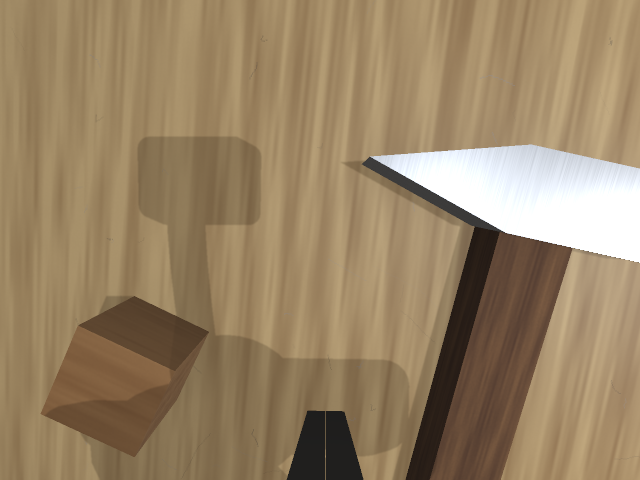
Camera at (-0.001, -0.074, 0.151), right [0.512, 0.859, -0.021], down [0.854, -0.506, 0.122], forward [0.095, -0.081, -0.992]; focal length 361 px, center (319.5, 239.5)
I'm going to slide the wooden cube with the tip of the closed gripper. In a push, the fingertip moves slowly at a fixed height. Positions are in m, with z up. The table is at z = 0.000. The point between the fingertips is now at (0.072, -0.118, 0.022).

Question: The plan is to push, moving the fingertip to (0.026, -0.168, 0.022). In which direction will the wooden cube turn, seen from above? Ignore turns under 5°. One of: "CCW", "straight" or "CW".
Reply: straight

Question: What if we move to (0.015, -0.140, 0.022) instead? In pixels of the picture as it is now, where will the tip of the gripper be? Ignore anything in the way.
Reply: (196, 321)
